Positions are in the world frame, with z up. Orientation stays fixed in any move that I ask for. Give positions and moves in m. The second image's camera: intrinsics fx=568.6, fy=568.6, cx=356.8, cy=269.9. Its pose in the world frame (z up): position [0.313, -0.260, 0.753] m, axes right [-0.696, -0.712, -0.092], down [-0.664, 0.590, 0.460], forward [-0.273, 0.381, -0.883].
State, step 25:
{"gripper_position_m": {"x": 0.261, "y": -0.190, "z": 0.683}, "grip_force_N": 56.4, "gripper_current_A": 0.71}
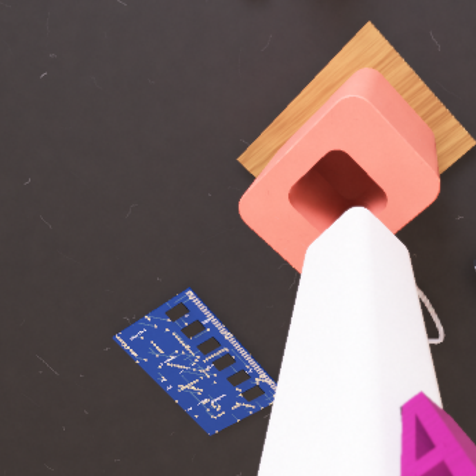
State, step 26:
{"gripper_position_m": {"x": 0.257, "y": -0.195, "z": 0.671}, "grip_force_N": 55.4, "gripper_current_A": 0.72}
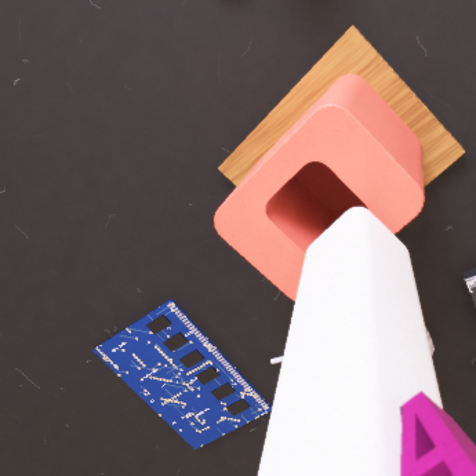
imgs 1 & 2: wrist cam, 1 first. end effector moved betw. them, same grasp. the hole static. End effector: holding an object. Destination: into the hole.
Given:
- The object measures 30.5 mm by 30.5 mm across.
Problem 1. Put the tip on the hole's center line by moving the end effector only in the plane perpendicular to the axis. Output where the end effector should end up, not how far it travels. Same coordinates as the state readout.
{"x": 0.278, "y": -0.194, "z": 0.671}

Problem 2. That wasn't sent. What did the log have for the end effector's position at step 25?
{"x": 0.261, "y": -0.190, "z": 0.683}
